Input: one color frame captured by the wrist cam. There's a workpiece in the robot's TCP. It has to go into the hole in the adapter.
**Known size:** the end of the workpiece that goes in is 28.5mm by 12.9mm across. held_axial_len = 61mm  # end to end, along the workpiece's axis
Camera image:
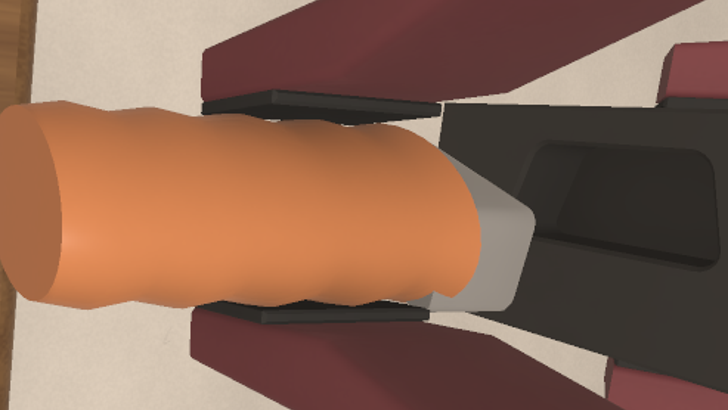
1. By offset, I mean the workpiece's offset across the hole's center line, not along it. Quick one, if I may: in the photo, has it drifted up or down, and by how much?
Down, 2.6 mm

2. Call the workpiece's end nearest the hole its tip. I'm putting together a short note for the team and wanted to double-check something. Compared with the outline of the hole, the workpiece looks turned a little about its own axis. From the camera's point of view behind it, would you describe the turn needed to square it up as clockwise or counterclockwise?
Counterclockwise

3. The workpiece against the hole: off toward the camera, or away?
away

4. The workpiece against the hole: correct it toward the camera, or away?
toward the camera

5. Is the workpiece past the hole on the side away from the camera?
Yes
